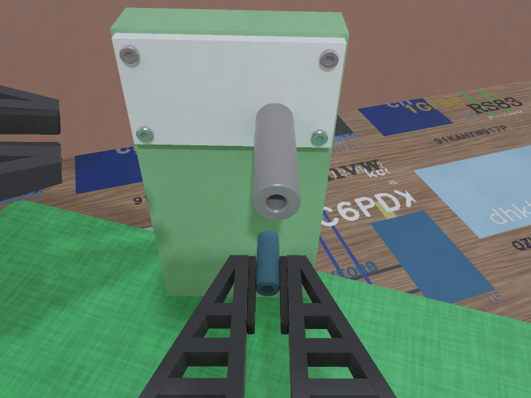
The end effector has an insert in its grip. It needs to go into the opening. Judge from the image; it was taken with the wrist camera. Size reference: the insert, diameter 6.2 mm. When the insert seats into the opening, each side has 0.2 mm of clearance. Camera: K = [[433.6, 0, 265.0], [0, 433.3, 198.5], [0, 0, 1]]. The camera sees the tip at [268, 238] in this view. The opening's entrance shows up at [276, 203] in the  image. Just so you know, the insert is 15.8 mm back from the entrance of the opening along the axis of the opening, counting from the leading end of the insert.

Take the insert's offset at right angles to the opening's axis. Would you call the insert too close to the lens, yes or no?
Yes
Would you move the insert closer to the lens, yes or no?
No
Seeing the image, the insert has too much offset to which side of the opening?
The left
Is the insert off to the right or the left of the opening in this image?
The left
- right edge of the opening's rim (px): [286, 203]
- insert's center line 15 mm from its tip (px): [267, 280]
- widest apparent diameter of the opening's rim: 21 px
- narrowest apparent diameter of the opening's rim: 15 px
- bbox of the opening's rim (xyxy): [266, 195, 286, 211]
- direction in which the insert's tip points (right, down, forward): [0.01, -0.66, 0.75]
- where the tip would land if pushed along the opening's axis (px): [268, 200]
